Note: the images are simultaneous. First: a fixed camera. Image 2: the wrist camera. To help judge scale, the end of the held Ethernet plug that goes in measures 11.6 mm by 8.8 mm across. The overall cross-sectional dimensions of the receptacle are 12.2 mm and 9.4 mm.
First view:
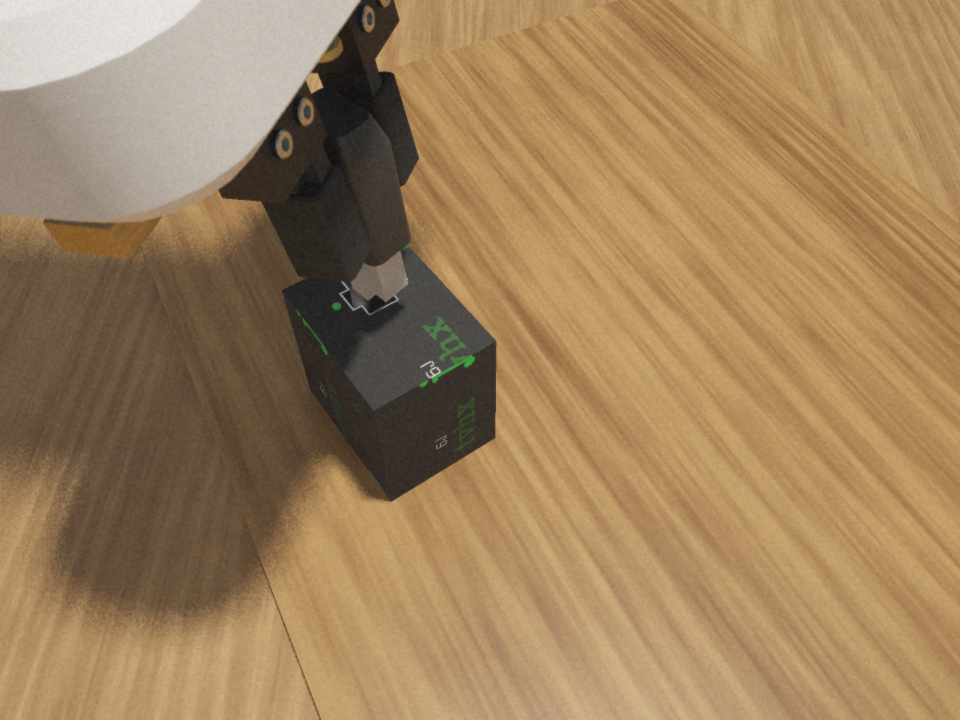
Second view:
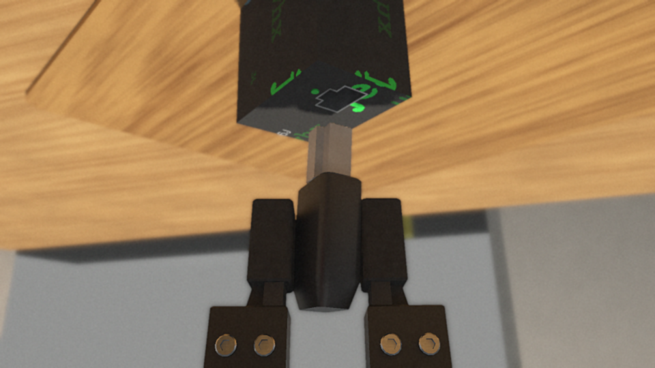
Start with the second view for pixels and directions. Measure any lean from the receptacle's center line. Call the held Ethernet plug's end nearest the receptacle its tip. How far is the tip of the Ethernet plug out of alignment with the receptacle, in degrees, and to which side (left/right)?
4 degrees, right
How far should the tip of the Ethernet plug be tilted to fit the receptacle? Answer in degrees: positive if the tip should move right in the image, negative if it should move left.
-4°
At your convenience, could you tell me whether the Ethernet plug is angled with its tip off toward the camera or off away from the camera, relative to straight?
Away
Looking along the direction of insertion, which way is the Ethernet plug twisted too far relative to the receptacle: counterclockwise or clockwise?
counterclockwise
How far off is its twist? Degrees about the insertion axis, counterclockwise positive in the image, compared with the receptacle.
+11
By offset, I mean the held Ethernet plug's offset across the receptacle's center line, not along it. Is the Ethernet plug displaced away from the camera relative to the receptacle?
Yes
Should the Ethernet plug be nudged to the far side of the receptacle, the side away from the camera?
No
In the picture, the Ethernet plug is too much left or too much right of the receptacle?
Too much left
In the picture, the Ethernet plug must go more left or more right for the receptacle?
More right
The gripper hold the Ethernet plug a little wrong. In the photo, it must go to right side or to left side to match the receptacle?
Right side
